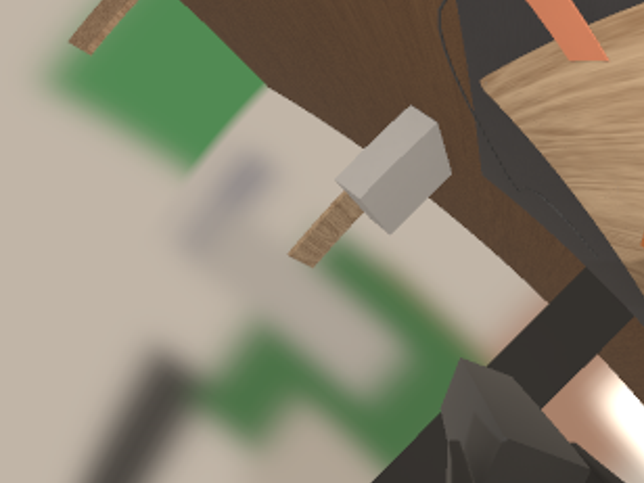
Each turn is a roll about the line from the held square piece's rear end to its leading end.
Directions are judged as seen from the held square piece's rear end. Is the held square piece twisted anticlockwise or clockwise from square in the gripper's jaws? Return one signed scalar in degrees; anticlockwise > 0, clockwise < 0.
-19
